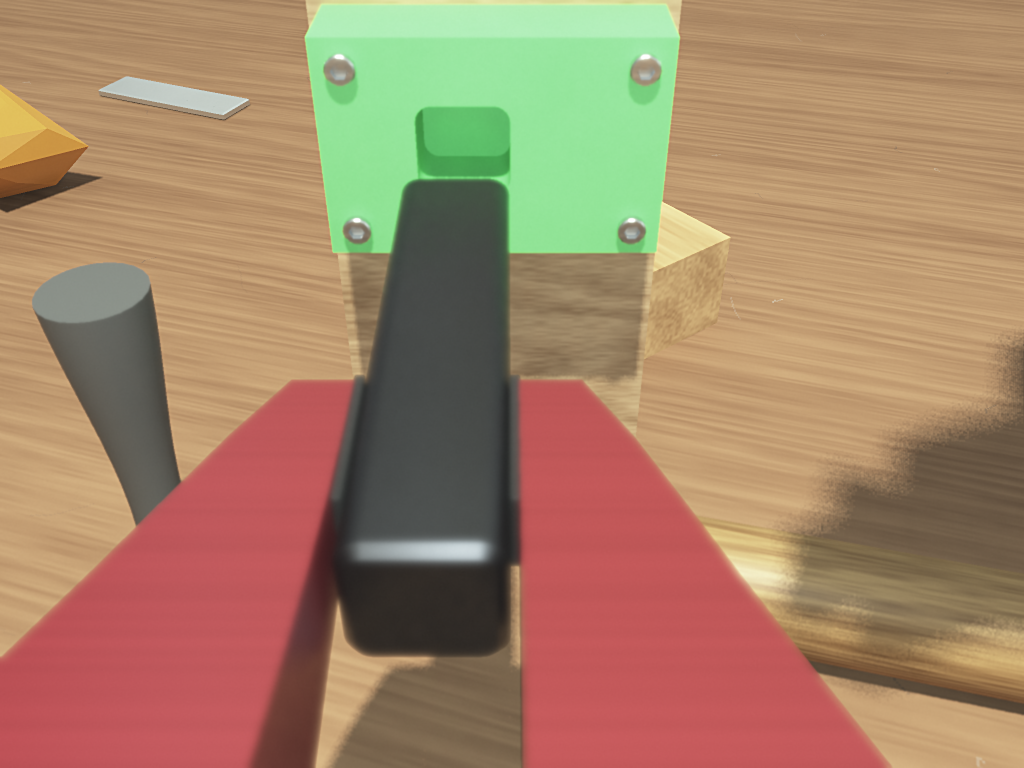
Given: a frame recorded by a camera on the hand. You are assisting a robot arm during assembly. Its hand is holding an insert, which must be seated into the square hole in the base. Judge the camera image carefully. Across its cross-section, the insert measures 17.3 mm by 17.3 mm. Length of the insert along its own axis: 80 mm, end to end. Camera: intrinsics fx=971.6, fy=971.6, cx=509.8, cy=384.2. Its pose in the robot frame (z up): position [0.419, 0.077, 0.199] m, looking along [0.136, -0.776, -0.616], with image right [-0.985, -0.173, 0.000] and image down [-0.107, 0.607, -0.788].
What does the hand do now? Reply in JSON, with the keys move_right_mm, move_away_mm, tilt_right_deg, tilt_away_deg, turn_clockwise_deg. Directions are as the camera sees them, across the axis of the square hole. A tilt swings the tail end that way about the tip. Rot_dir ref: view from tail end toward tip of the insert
{"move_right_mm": 0.0, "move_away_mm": -0.1, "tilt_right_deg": 0, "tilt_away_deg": 0, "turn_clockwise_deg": 0}

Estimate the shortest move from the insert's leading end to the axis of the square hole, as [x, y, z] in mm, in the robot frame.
[0.0, 0.0, 0.1]

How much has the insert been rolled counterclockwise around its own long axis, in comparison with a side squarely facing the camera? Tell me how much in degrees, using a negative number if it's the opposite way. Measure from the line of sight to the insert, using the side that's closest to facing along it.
6
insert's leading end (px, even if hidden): (457, 223)
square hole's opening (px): (463, 151)
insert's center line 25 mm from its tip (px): (449, 307)
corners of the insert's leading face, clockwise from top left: (408, 182), (502, 182), (502, 262), (414, 262)
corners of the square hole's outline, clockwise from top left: (413, 106), (510, 106), (510, 194), (419, 194)
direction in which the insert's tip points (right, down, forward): [0.00, -0.62, 0.79]
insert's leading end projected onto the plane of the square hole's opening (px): (463, 151)
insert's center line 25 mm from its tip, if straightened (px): (449, 307)
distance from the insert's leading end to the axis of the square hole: 0.1 mm
